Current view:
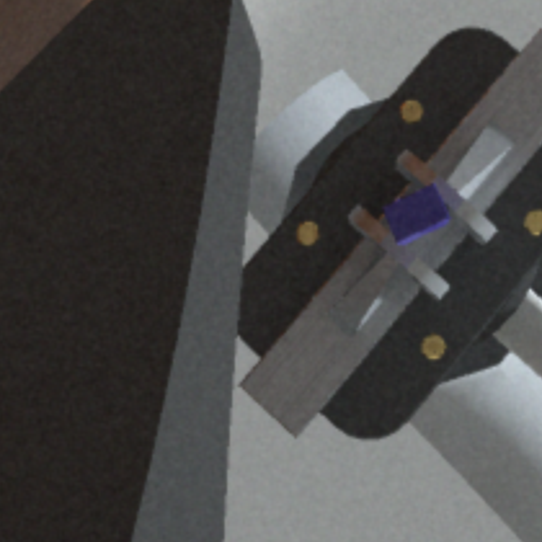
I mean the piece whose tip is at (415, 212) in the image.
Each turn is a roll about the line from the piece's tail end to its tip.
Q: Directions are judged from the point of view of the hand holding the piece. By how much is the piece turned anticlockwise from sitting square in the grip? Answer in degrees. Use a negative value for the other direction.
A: 25
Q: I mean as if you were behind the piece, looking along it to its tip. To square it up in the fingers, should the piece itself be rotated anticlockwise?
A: no
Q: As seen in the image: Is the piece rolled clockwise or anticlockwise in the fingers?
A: clockwise
